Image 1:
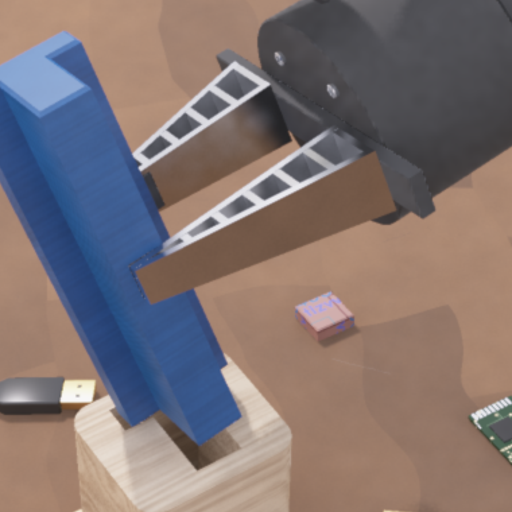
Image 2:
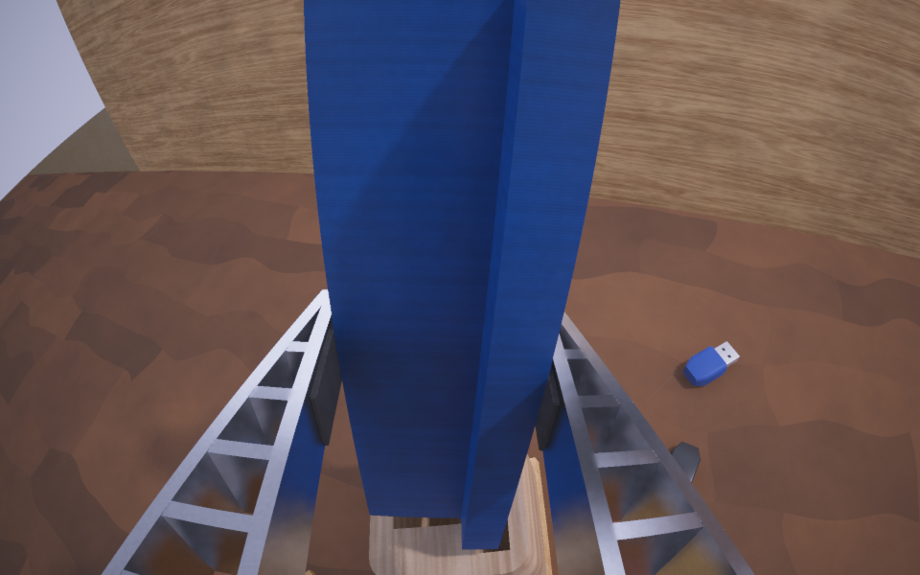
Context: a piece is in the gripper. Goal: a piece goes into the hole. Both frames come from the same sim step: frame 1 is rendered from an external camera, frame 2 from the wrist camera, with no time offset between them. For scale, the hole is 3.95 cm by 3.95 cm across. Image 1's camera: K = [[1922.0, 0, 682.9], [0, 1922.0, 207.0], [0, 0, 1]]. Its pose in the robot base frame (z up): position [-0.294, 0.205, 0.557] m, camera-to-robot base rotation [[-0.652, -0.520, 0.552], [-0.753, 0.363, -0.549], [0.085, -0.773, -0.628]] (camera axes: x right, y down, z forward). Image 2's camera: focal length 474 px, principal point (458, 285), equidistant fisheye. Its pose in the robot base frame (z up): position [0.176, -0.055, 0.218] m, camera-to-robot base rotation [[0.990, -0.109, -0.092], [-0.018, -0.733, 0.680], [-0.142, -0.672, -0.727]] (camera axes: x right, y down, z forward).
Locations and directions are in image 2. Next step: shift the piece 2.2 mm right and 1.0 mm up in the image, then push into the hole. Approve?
Not yet. Tilt the piece's rear end 18° left and 12° down in the image, pivoting on its tip. Then make that move, and slide it straight in.
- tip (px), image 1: (194, 408)
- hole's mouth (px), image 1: (188, 422)
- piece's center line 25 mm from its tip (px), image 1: (169, 356)
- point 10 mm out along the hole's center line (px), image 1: (188, 404)
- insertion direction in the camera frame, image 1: [-0.17, 0.71, 0.69]
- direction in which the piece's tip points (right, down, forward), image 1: [0.19, 0.77, 0.61]
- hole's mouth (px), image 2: (447, 500)
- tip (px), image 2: (433, 495)
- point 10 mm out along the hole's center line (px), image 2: (439, 491)
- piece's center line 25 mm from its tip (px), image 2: (433, 454)
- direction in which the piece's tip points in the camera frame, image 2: [-0.05, 0.81, 0.59]
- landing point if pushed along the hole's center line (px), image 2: (441, 503)
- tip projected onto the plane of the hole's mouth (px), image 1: (194, 425)
